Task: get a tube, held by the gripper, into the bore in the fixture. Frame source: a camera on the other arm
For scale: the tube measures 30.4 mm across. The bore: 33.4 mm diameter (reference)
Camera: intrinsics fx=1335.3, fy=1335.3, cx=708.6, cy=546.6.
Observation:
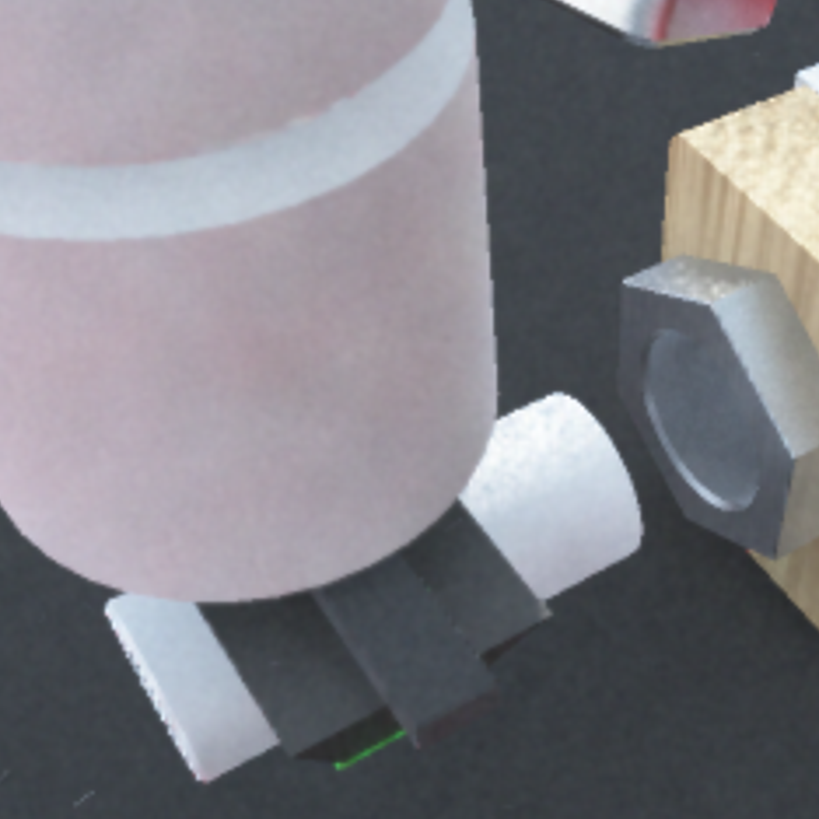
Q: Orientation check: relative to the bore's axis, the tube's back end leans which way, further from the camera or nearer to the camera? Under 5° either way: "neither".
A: neither
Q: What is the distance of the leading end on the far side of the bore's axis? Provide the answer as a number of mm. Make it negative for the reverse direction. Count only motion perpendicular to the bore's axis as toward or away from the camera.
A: 0.0
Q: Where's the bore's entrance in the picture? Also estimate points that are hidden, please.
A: (697, 421)
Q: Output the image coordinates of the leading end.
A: (590, 475)
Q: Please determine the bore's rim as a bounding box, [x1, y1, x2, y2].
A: [643, 334, 754, 505]
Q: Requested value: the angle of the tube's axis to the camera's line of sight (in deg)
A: 69
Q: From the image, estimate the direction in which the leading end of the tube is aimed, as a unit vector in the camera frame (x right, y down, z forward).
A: [0.80, -0.44, 0.41]
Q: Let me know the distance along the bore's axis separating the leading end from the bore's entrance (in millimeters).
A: 22.9
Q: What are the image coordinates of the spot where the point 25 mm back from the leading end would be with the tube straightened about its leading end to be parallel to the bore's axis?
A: (464, 538)
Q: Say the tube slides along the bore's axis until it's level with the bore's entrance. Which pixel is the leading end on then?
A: (697, 421)
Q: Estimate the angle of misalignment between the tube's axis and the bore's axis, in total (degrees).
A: 0
